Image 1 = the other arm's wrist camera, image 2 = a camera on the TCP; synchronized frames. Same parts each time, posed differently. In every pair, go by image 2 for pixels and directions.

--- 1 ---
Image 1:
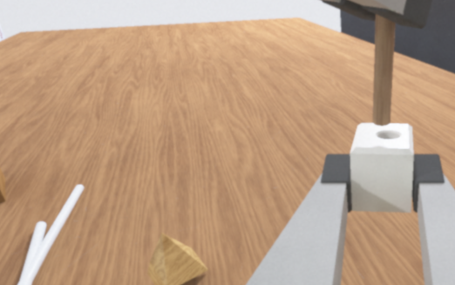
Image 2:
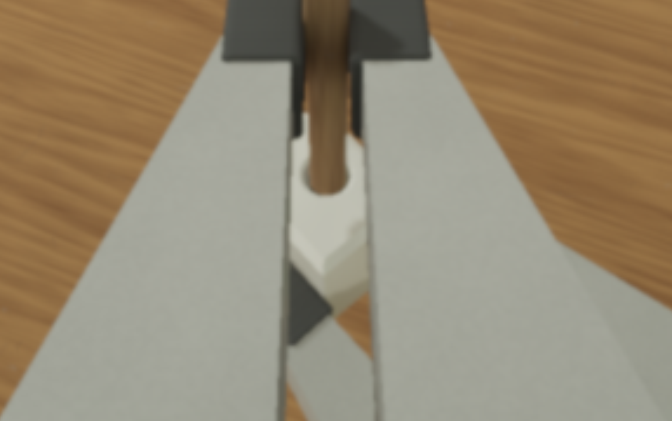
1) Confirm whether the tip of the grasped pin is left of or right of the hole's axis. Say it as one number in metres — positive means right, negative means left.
0.0001
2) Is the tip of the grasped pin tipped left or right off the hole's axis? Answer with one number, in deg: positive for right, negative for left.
-2
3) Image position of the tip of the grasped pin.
(328, 181)

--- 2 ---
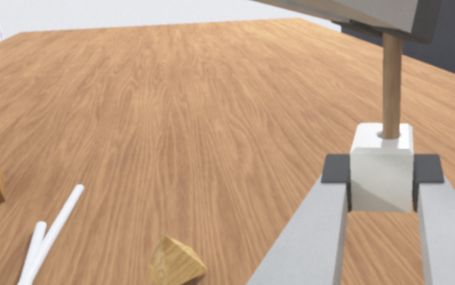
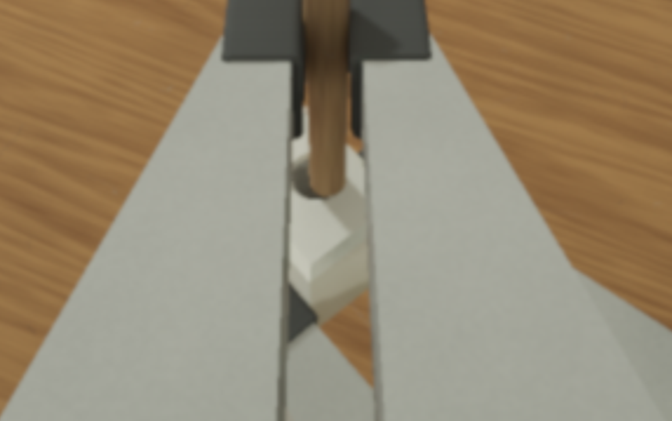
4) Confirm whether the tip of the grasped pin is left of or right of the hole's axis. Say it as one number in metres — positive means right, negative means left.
0.0018
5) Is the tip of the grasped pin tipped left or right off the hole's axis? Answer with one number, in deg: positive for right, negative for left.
0
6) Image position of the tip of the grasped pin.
(328, 181)

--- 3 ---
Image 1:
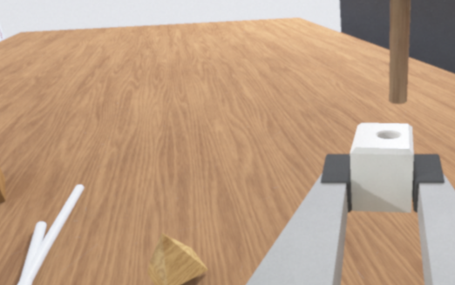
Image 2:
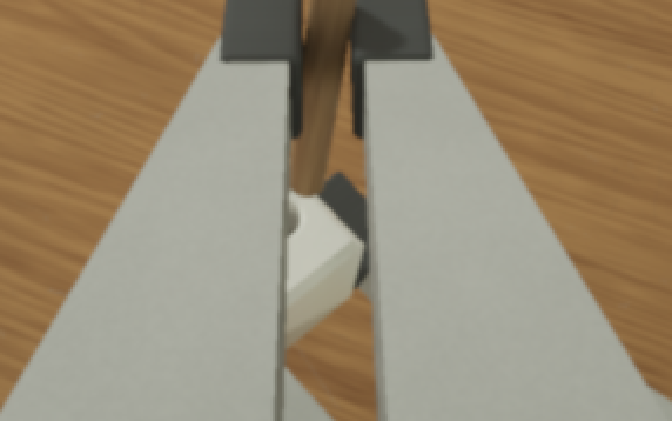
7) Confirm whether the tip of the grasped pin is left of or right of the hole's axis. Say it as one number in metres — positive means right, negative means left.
0.0038
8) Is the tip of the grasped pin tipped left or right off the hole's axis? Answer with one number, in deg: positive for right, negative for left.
0
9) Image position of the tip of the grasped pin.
(306, 182)
